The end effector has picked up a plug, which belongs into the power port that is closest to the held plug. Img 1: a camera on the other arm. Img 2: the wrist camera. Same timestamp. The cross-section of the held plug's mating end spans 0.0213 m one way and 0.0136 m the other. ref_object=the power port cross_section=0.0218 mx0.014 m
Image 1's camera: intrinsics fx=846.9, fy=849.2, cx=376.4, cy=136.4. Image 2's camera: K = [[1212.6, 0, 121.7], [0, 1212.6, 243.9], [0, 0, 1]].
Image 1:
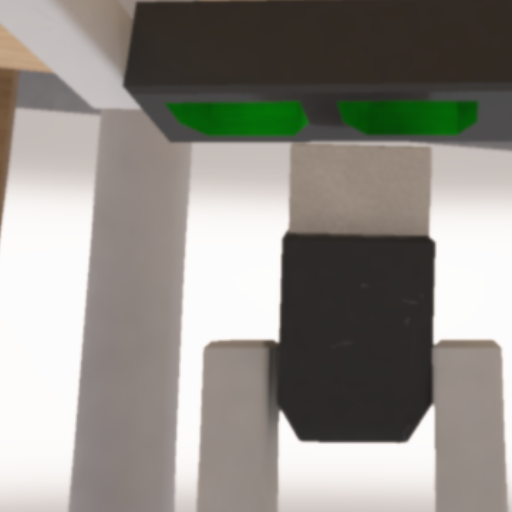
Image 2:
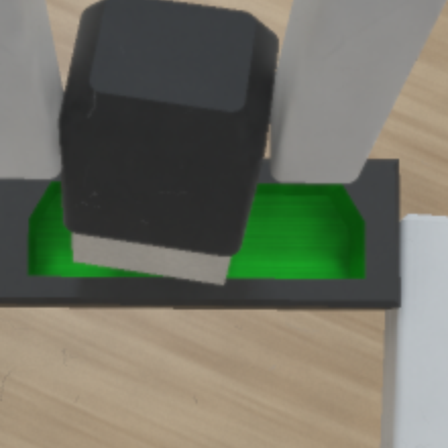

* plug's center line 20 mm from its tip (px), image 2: (162, 161)
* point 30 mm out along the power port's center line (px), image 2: (95, 204)
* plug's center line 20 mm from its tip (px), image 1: (356, 272)
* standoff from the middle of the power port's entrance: 4.9 mm
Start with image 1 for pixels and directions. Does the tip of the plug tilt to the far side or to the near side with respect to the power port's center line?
near side
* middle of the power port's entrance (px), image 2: (102, 228)
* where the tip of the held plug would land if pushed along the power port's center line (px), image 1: (361, 117)
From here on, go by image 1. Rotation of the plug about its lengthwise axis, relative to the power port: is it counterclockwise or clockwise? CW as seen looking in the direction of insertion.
clockwise
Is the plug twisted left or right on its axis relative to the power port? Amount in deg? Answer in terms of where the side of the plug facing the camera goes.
right, 8.8°
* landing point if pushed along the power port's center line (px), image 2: (154, 234)
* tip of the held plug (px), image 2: (155, 230)
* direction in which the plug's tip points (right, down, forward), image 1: [0.03, -1.00, 0.02]
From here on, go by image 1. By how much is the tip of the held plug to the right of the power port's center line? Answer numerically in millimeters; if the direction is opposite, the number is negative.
-7.7
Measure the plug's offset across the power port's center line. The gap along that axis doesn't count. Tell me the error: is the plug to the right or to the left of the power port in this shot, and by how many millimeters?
To the left, 7.7 millimeters
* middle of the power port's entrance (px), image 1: (409, 118)
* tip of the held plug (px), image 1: (360, 145)
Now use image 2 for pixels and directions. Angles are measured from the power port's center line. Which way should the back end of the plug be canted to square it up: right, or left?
It should be canted left.
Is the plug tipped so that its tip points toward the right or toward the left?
Its tip points toward the left.
